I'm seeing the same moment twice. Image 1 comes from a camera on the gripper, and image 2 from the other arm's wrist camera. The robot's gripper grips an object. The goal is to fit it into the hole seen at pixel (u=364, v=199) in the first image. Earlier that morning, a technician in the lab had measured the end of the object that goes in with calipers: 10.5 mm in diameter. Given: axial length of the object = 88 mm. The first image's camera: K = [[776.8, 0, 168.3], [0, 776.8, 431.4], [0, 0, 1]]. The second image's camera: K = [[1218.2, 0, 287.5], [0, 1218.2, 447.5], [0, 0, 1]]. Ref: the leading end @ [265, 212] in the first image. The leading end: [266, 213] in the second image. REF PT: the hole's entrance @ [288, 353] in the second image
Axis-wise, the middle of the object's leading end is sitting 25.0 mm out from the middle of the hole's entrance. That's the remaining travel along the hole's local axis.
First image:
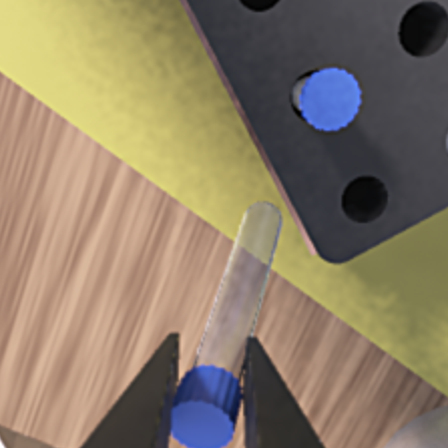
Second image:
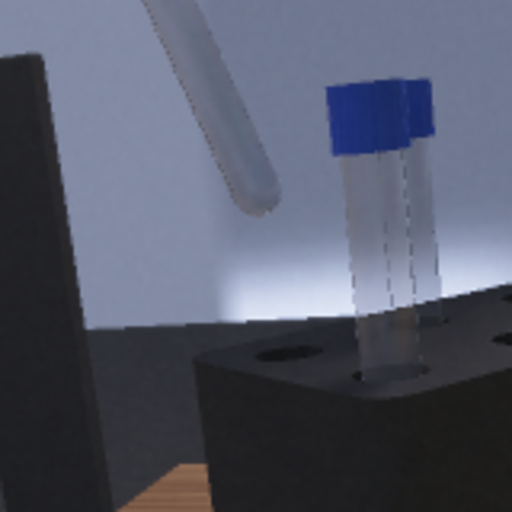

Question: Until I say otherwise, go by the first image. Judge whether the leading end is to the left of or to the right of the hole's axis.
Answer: left

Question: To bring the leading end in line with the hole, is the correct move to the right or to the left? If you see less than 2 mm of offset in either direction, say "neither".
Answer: right

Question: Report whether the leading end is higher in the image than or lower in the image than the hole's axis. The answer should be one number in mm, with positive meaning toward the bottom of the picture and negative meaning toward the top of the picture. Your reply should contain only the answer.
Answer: 0.5

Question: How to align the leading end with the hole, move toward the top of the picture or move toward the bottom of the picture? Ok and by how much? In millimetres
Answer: 0.5 mm up

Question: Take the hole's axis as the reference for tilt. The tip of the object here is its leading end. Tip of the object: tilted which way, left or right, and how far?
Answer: 8° to the right

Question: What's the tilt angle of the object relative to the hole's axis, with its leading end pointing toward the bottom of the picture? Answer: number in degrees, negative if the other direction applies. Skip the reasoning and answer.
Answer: -18
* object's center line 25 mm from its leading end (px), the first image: [250, 259]
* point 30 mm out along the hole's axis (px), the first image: [380, 215]
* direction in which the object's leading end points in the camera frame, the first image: [0.23, -0.66, 0.71]
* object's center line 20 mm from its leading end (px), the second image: [226, 126]
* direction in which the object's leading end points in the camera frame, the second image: [0.42, 0.90, 0.12]
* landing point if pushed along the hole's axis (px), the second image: [279, 328]
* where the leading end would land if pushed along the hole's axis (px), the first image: [263, 200]
